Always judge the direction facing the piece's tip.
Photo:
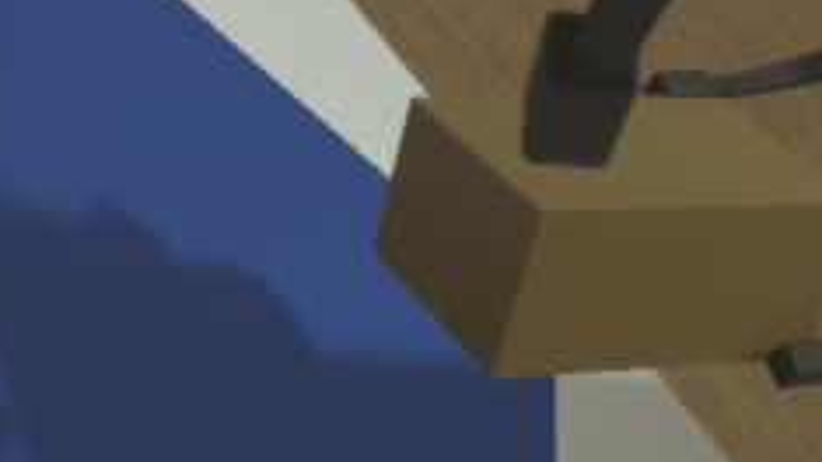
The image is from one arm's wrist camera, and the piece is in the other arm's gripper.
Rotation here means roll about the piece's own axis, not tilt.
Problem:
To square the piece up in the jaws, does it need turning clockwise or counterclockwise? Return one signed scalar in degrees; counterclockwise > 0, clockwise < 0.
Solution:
-30
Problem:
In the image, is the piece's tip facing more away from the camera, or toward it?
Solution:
Toward
